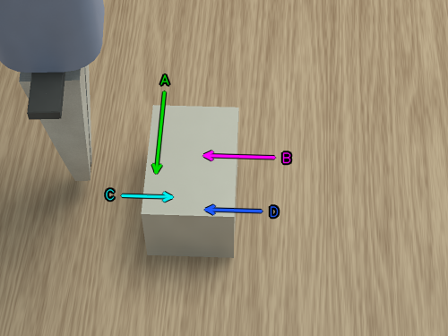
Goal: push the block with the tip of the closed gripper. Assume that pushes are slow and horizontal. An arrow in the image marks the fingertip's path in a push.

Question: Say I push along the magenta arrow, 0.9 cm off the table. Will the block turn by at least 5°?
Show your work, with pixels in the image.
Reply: The push goes from (273, 157) to (204, 155).
In the image, it goes mostly left.
The center of mass is at (193, 180). Projected to the push's height, it's at (193, 193).
The push's line passes above the center of mass.
Pushing left, above the center of mass, turns it counterclockwise.
Answer: Yes
